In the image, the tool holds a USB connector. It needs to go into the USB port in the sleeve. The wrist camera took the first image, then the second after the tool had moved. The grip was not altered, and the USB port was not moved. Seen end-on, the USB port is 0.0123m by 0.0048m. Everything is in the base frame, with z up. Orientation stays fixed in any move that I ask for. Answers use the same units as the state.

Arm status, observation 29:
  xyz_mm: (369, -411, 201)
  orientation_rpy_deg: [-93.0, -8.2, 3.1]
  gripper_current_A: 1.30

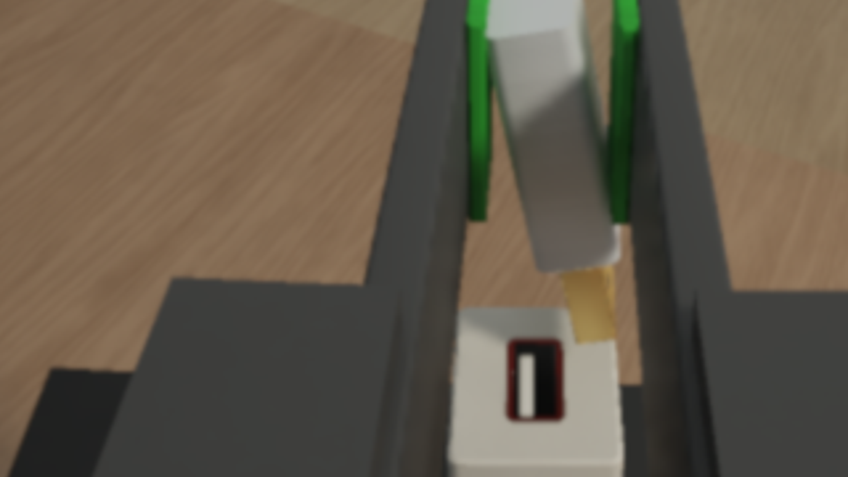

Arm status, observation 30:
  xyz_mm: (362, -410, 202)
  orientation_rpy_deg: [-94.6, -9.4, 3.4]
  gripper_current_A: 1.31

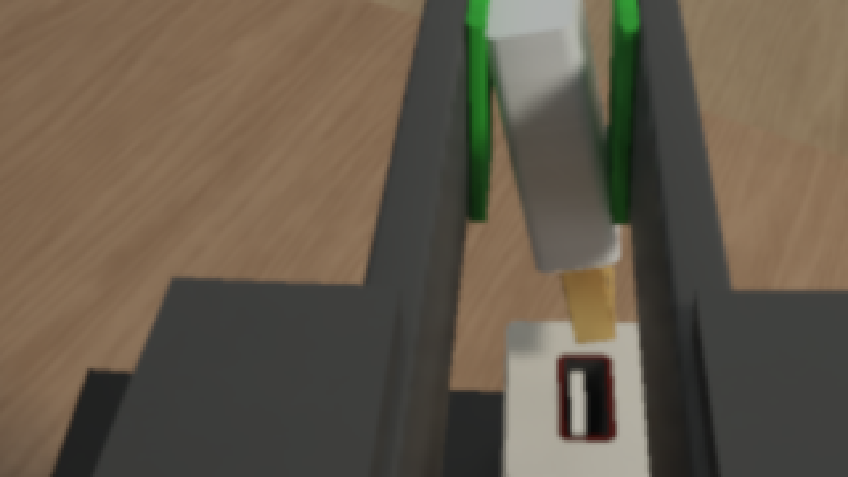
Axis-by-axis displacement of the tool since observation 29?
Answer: (-7, 1, 1)
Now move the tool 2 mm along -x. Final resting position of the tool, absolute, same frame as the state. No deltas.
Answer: (360, -410, 202)
